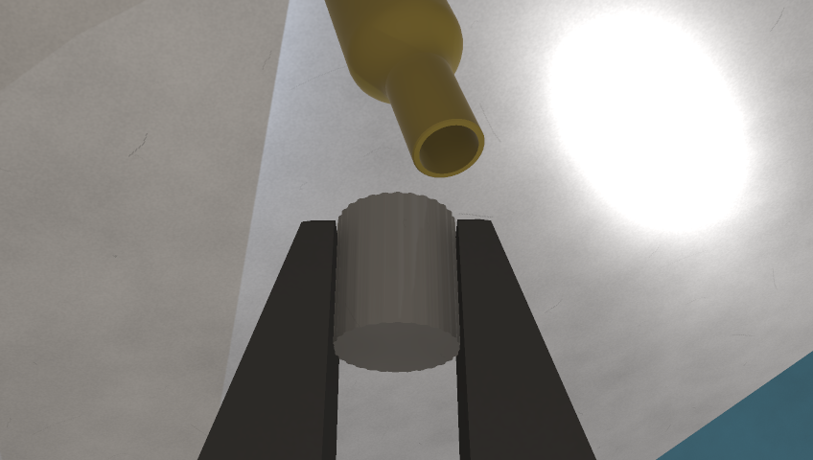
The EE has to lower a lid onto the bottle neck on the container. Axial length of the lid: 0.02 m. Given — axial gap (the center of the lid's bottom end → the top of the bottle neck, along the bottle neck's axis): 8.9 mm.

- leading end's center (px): (396, 224)
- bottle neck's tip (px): (449, 150)
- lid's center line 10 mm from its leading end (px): (396, 284)
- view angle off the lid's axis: 58.5 deg
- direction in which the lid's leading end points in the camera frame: [0.00, -0.86, 0.51]
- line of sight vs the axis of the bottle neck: 43.3 deg
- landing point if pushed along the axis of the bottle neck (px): (382, 184)
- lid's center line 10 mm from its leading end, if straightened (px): (413, 273)

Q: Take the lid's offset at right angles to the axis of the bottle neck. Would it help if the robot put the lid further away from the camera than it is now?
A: No

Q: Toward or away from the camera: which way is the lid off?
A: Away from the camera

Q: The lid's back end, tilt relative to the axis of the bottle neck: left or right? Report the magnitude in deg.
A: 16.5 deg left

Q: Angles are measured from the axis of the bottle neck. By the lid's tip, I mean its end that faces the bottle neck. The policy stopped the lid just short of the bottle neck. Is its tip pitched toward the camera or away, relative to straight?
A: Its tip is pitched toward the camera.

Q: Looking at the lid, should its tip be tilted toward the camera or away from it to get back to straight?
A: away

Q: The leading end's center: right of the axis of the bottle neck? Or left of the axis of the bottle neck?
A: left

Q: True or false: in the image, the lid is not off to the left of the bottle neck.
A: False
